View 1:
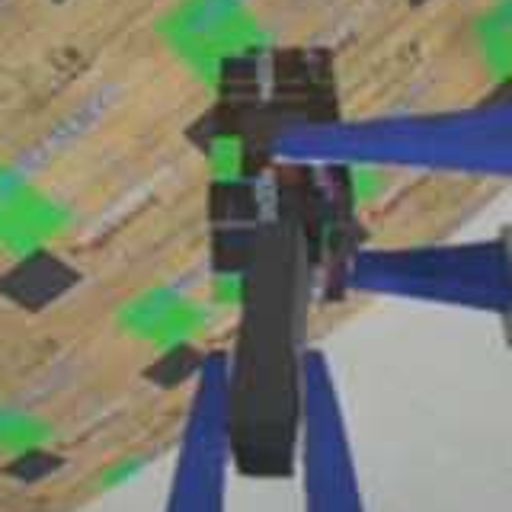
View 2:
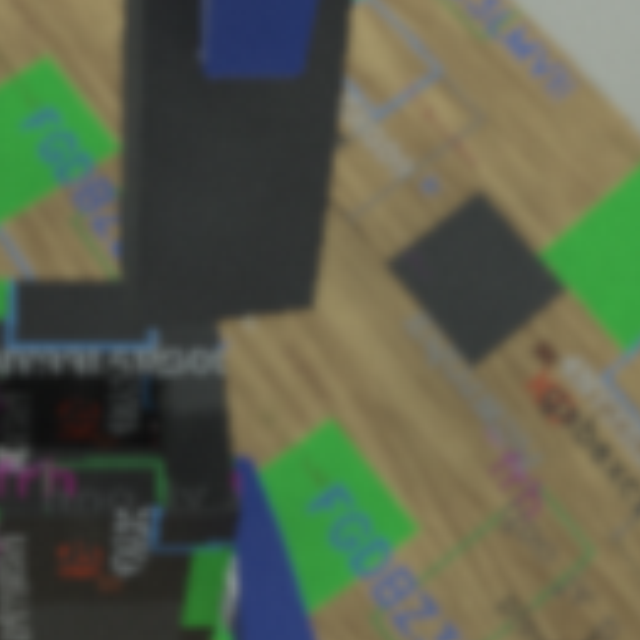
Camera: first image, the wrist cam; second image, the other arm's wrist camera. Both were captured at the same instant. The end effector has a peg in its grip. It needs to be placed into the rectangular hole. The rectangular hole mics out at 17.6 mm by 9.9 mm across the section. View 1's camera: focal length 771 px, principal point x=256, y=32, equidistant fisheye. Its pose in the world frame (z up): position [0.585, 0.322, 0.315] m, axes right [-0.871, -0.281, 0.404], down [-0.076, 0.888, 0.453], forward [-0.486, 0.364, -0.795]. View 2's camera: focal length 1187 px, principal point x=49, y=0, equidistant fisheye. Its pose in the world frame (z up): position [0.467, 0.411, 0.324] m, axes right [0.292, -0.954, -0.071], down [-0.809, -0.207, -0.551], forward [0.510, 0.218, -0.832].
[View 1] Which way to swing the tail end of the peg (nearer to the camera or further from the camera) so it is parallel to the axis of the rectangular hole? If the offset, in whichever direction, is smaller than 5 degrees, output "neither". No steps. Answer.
neither
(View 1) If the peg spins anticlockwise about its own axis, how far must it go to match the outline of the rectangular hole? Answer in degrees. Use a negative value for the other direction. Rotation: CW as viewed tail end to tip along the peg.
-7.6
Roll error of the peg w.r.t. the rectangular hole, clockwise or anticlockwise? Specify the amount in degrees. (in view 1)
anticlockwise, 7.6 degrees
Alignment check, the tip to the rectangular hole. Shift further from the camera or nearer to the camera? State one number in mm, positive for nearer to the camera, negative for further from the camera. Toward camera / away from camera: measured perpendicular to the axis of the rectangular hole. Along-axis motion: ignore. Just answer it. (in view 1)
-13.2
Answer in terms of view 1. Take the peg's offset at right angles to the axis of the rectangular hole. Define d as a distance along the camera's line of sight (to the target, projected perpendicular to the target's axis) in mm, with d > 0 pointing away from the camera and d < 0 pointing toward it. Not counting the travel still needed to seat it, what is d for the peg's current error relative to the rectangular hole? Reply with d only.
-13.2
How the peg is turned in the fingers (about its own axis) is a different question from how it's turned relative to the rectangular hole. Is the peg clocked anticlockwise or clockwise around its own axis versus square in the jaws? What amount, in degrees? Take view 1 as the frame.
anticlockwise, 7.6 degrees
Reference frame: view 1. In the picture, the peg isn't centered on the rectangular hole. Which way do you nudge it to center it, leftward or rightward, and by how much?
Rightward, 1.7 mm
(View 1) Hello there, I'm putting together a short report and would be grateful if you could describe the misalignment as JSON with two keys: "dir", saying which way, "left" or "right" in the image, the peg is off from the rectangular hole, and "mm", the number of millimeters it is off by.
{"dir": "left", "mm": 1.7}
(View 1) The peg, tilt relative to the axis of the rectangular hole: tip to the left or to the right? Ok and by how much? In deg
right, 5.9 degrees
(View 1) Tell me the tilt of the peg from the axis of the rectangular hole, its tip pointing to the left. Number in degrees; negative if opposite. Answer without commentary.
-5.9
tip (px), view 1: x=284, y=252
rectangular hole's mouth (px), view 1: x=292, y=253
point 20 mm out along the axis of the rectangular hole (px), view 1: x=294, y=318
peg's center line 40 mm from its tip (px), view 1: x=263, y=416
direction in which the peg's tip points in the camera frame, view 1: [0.11, -0.45, 0.89]
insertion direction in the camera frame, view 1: [0.01, -0.44, 0.90]
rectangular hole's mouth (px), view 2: x=73, y=404
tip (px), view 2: x=214, y=289
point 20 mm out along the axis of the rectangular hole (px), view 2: x=74, y=264
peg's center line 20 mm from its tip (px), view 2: x=228, y=107
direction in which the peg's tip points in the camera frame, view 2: [0.02, 0.90, 0.45]
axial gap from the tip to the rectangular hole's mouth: 14.1 mm
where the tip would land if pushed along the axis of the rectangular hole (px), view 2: x=202, y=384
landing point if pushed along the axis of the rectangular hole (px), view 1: x=282, y=208
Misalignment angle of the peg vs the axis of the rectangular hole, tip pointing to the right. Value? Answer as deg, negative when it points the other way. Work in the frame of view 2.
1.1
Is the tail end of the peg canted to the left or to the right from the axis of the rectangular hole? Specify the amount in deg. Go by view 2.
left, 1.1 degrees
